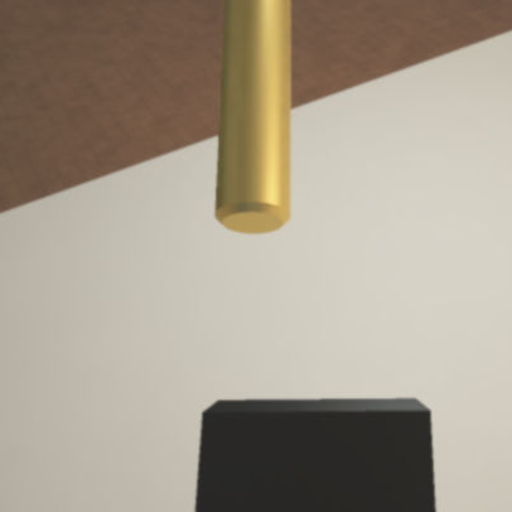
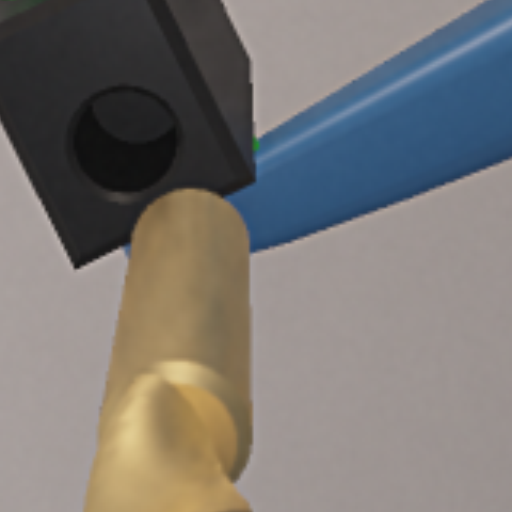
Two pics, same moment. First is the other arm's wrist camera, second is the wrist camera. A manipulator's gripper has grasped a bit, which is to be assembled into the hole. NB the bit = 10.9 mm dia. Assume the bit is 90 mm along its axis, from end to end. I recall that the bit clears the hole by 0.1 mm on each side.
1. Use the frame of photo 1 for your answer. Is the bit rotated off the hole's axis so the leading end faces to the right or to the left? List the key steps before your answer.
Leading end at (252, 223)
30 mm back along its center line: (256, 50)
If it were straight, that would be at (262, 48)
The difference has a component of 5.2 px to the left
At about 6.26 px/mm, that's 5.2 / 6.26 = 0.8 mm
Its rear end leans asin(0.8 / 30) = 2° that way, so its leading end points to the right
So: right
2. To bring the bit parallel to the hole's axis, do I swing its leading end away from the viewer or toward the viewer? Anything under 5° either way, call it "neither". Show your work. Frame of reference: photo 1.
Leading end at (252, 223)
30 mm back along its center line: (256, 50)
If it were straight, that would be at (262, 48)
The difference has a component of 2.1 px away from the viewer
At about 3.59 px/mm, that's 2.1 / 3.59 = 0.6 mm
Its rear end leans asin(0.6 / 30) = 1° that way, so its leading end points toward the viewer
So: neither
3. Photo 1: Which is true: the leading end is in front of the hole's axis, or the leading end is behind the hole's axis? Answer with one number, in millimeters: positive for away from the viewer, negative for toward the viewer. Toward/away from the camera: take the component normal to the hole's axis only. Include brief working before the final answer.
Photo 1: leading end at (252, 223), hole at (293, 405)
Photo 2: leading end at (191, 242), hole at (124, 144)
Let g be the gap along the axis, d the offset away from photo 1's camera, and s the offset to the right in photo 1
s ≈ -6.7 mm
In photo 1 it looks 25.0 mm out along the axis: 1.0 g - 0.09 d = 25.0
In photo 2 it looks 7.2 mm out along the axis: 0.26 g + 0.7 d - 0.66 s = 7.2
Solving: g = 24.5 mm, d = -5.1 mm
So: -5.1
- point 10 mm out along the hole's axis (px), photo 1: (295, 332)
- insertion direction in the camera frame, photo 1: [0.01, 0.92, -0.38]
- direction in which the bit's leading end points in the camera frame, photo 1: [0.04, 0.92, -0.40]
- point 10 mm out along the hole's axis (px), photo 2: (118, 169)
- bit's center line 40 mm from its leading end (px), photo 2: (174, 438)
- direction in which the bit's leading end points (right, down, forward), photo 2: [-0.01, -0.09, 1.00]
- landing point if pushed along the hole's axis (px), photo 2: (197, 171)
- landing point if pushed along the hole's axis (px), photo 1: (243, 402)
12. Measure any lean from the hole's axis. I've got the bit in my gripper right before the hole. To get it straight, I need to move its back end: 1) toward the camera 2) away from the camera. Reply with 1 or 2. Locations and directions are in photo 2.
1
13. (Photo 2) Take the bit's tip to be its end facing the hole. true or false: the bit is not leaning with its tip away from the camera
true
